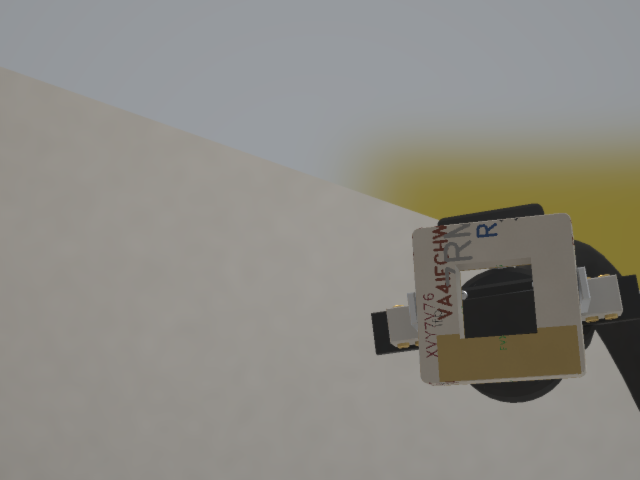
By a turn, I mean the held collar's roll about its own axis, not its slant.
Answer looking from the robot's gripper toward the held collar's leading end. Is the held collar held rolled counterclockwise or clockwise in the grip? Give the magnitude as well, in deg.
counterclockwise, 4 degrees
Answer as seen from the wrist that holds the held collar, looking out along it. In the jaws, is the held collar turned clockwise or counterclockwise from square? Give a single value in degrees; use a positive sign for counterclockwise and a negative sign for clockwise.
4
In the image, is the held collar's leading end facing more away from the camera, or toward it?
toward
